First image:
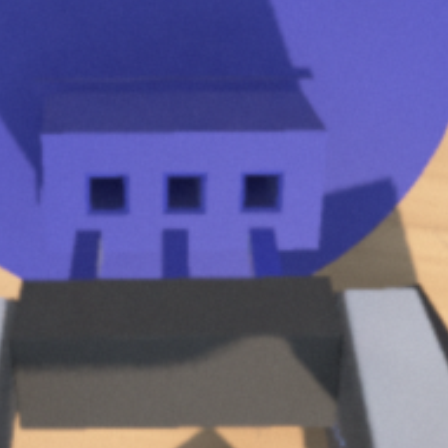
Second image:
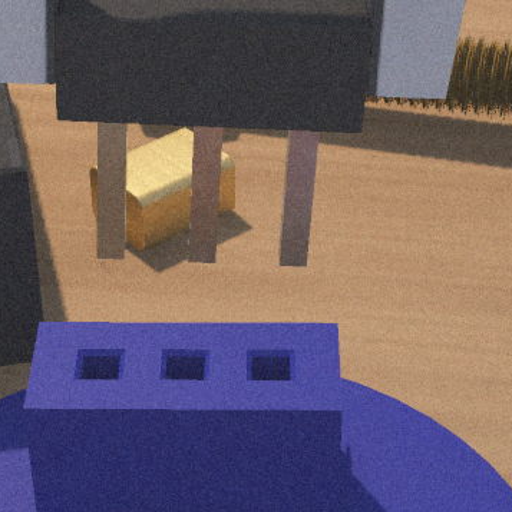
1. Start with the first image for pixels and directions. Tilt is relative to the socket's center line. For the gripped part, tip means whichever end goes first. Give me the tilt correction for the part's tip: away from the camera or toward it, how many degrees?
Away from the camera, 4°
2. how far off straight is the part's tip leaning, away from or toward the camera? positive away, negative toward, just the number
-4°
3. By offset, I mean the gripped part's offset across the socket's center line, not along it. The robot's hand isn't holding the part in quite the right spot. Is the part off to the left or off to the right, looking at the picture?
It's off to the left.
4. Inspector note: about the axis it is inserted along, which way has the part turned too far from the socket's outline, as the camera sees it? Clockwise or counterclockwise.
counterclockwise
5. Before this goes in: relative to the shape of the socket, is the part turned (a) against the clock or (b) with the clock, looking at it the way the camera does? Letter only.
a
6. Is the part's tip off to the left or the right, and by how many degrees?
The right, 4°
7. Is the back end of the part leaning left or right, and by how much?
Left, 4°
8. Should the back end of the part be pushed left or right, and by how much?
Right, 4°
